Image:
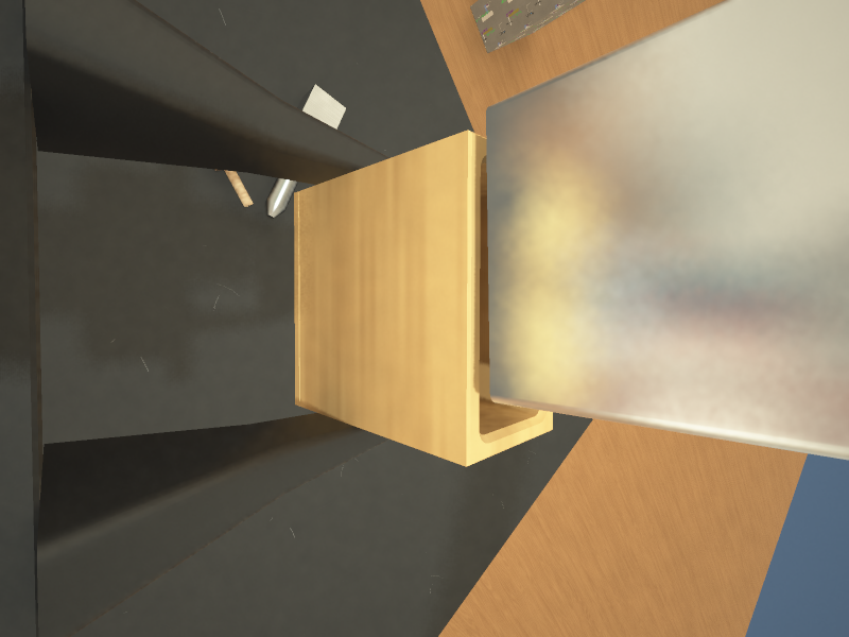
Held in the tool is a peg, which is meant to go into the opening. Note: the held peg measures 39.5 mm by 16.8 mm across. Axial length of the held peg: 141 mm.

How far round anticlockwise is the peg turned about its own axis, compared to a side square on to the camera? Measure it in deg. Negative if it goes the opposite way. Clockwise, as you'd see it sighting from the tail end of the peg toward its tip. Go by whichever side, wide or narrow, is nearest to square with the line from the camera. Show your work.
Across its tip, its midline runs from [521, 123] to [525, 395]
Square to the camera, that would run from [509, 117] to [537, 390]
So it's rolled about 9° clockwise
=> -9

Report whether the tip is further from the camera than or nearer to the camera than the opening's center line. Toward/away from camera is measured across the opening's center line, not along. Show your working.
Tip at [523, 258], opening at [517, 300]
Gap along the axis ≈ 3.3 mm
Pushed straight in, it lands at [504, 260]
Its miss has a component of 12.2 px nearer to the camera
Scale that way ≈ 3.72 px/mm
Offset = 12.2 / 3.72 = 3.3 mm
=> Nearer

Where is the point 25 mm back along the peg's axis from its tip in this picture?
[731, 232]

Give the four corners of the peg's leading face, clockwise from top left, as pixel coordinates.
[485, 102], [550, 140], [555, 388], [490, 404]

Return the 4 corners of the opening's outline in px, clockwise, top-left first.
[485, 159], [546, 183], [544, 415], [483, 438]

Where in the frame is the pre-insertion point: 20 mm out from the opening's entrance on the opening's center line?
[655, 300]

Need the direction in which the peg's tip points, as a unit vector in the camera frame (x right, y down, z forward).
[-0.71, 0.02, 0.70]
